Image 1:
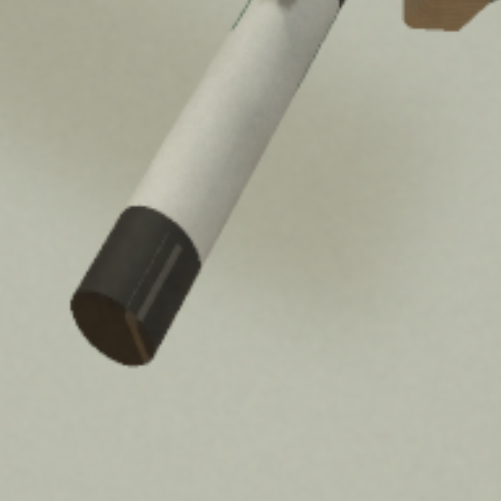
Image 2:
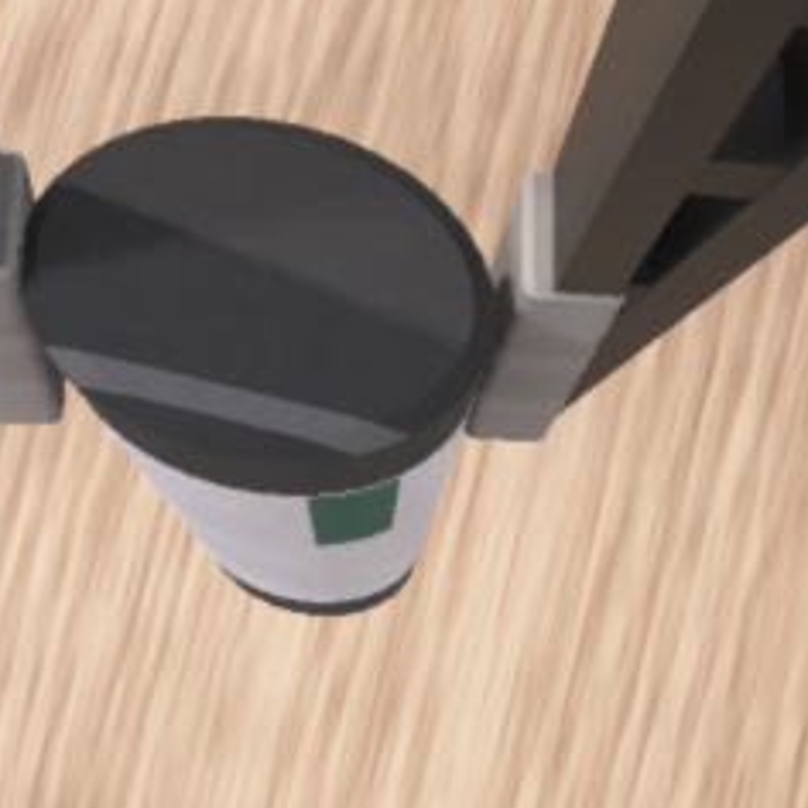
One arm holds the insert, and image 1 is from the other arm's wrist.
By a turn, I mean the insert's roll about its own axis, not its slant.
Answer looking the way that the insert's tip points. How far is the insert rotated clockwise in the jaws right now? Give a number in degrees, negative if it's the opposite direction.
13
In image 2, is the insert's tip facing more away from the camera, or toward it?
away
